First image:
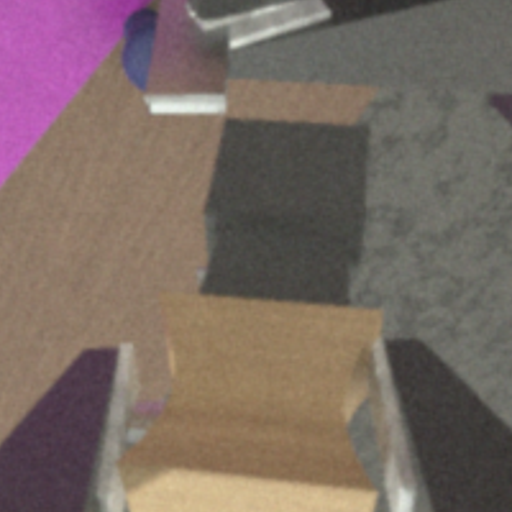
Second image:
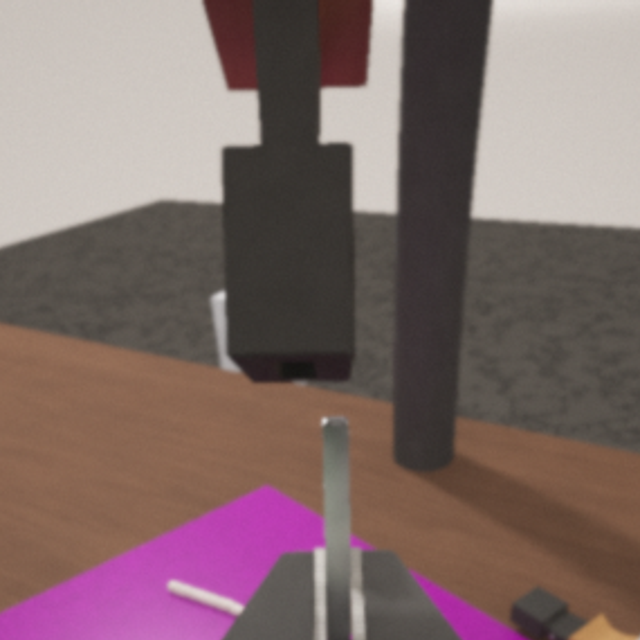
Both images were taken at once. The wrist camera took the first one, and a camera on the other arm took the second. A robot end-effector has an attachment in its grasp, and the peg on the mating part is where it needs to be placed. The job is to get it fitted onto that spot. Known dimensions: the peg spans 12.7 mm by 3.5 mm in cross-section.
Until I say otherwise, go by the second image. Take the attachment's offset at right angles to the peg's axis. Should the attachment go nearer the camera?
No
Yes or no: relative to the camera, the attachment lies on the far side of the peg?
No
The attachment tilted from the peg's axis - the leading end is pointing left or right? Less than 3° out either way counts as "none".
none
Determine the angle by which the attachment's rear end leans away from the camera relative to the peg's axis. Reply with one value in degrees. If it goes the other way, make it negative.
5
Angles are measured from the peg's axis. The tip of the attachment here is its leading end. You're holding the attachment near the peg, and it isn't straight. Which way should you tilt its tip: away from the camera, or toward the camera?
away
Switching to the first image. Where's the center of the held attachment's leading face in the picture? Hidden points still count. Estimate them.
(295, 153)
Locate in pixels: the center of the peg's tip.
(185, 107)
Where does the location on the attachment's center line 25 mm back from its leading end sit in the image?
(279, 272)
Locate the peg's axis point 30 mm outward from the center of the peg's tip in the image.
(167, 247)
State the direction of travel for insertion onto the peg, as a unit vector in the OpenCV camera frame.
[0.06, -0.80, 0.59]
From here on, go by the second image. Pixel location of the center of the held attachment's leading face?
(296, 370)
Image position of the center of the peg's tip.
(335, 418)
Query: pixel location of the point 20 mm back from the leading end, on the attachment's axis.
(293, 189)
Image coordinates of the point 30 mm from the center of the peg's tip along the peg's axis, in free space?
(331, 189)
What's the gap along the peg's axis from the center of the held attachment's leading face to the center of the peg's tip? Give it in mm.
5.9 mm
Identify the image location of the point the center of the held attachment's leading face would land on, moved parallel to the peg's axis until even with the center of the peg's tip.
(297, 422)
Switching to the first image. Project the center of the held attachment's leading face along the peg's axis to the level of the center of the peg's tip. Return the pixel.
(295, 129)
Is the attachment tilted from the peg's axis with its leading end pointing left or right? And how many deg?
5° right
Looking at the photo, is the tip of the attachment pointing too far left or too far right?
It's pointing too far right.
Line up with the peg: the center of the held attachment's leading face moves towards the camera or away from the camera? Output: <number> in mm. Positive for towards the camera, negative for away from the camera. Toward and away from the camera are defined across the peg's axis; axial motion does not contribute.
3.1
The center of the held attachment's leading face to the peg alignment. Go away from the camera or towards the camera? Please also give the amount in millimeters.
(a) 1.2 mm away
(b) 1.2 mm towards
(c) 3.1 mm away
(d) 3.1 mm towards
d
